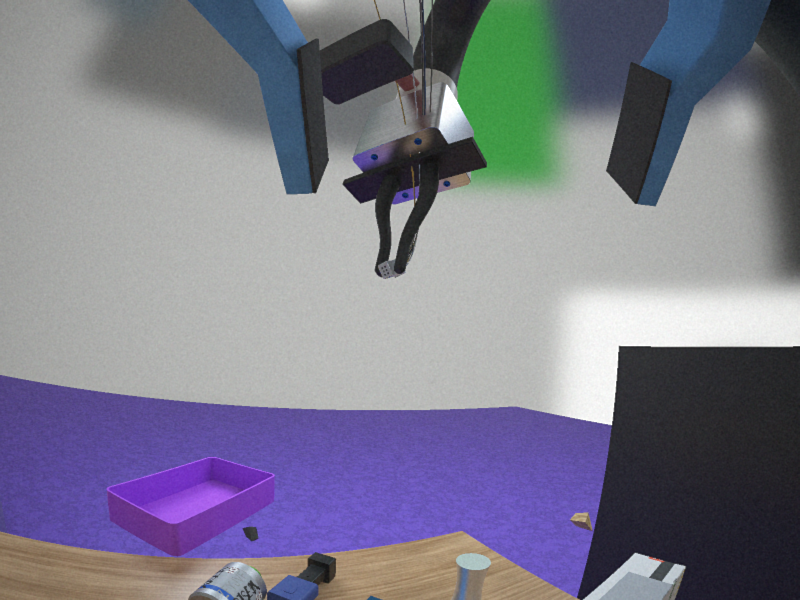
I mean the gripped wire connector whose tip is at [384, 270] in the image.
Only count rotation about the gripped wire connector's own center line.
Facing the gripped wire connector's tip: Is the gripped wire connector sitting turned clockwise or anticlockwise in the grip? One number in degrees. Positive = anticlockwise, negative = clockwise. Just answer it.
14.9
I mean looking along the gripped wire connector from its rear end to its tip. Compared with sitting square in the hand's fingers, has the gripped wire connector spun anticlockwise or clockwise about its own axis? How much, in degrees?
clockwise, 14.9 deg
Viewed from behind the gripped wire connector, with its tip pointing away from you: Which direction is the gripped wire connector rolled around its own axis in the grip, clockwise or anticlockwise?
clockwise
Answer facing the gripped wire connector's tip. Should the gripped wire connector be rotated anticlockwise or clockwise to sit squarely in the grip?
clockwise
